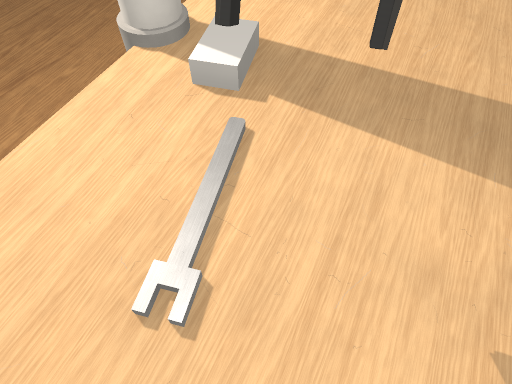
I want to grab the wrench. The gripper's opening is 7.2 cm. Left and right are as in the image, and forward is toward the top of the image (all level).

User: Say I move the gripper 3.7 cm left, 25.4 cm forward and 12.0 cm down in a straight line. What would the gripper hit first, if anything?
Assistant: Nothing
